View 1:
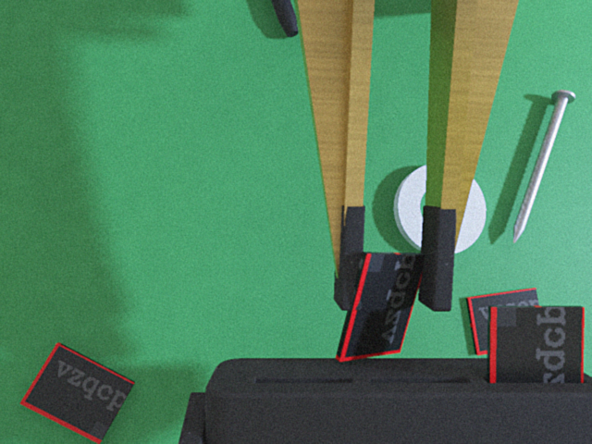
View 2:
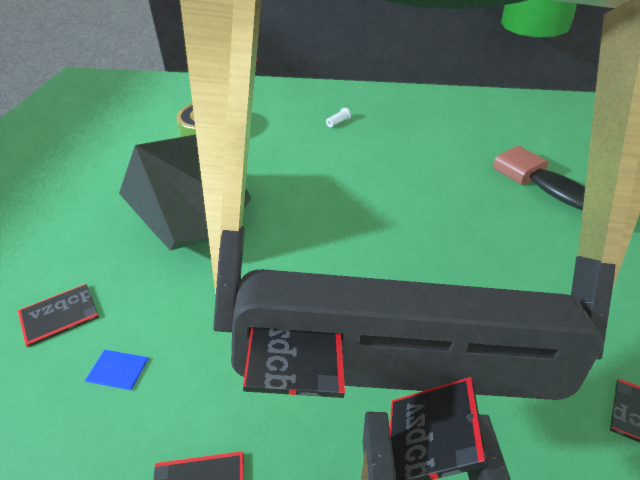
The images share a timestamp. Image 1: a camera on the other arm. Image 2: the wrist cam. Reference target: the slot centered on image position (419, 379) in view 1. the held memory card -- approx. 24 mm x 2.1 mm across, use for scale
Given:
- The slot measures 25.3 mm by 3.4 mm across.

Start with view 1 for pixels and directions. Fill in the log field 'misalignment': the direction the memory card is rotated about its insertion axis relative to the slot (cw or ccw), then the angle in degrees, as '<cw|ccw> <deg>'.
ccw 33.9
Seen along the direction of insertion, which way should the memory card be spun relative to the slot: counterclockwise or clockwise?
It should be spun clockwise.
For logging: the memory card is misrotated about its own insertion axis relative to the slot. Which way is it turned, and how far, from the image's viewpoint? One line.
counterclockwise 33.9 degrees
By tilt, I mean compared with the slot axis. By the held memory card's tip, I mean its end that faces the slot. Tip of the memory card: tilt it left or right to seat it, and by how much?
Right by 13.9°
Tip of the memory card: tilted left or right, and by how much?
Left by 13.9°
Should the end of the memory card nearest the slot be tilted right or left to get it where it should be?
right
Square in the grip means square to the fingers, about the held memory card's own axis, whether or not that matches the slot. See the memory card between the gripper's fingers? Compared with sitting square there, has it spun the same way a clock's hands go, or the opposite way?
It has spun the opposite way to a clock's hands, by 27.7°.
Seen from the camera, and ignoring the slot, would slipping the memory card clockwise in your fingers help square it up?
Yes
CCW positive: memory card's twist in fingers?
+27.7°
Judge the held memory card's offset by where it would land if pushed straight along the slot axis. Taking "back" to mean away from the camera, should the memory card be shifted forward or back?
forward
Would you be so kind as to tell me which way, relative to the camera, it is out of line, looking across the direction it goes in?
Away from the camera
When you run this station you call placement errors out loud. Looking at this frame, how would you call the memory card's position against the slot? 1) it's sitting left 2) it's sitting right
1
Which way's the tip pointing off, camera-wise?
Away from the camera.
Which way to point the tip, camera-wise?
Toward the camera.
